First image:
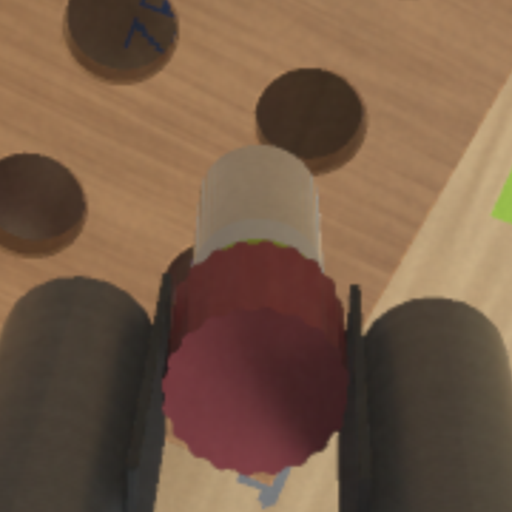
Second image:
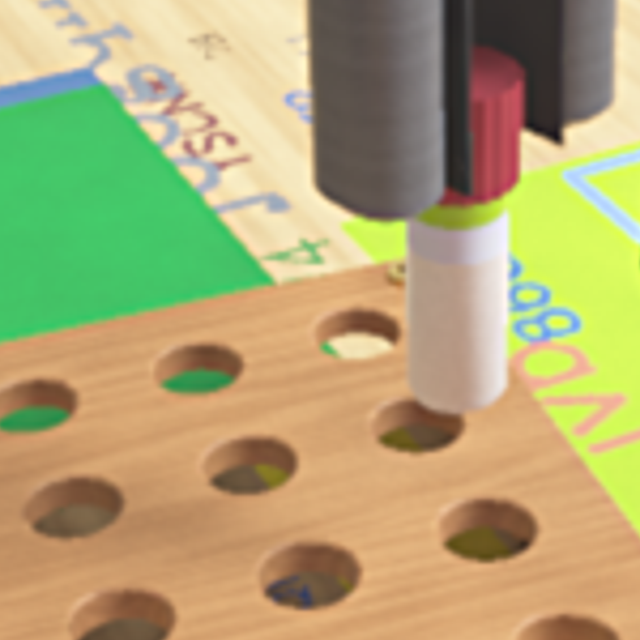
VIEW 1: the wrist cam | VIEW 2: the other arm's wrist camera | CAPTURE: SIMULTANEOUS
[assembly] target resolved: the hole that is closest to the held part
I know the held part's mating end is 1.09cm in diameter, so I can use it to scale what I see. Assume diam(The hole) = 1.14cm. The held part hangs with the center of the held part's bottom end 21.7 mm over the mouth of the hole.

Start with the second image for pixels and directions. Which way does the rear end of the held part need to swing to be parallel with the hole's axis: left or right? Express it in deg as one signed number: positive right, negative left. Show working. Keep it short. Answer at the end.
Tip at [456, 387]
20 mm back along its center line: [456, 228]
If it were straight, that would be at [455, 229]
The difference has a component of 1.5 px right
At about 9.4 px/mm, that's 1.5 / 9.4 = 0.2 mm
Its rear end leans asin(0.2 / 20) = 1° that way, so its tip points left
Answer: -1

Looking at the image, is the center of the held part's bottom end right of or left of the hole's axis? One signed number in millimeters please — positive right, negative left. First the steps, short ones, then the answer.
Tip at [456, 387], hole at [486, 528]
Gap along the axis ≈ 21.7 mm
Pushed straight in, it lands at [457, 548]
Its miss has a component of 28.6 px left
Scale that way ≈ 8.8 px/mm
Offset = 28.6 / 8.8 = 3.2 mm
Answer: -3.2

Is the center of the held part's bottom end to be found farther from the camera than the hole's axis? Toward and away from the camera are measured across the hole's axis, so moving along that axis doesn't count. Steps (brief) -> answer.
The second image: tip at [456, 387], hole at [486, 528]
The first image: tip at [258, 196], hole at [309, 121]
Let g be the gap along the axis, d the offset away from the second image's camera, and s the offset to the right in the second image
s ≈ -3.3 mm
In the second image it looks 14.8 mm out along the axis: 0.79 g + 0.62 d = 14.8
In the first image it looks 6.8 mm out along the axis: 0.33 g - 0.58 d + 0.74 s = 6.8
Solving: g = 21.6 mm, d = -3.6 mm
Answer: No

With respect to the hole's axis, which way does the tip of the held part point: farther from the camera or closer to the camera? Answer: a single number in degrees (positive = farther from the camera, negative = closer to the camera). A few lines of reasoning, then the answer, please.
Tip at [456, 387]
20 mm back along its center line: [456, 228]
If it were straight, that would be at [455, 229]
The difference has a component of 0.8 px farther from the camera
At about 4.9 px/mm, that's 0.8 / 4.9 = 0.2 mm
Its rear end leans asin(0.2 / 20) = 1° that way, so its tip points closer to the camera
Answer: -1
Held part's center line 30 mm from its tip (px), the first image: [257, 340]
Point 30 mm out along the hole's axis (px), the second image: [485, 304]
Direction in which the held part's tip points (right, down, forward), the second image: [0.02, 0.93, 0.37]
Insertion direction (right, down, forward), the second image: [0.02, 0.92, 0.38]
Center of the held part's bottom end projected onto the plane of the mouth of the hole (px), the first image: [262, 119]
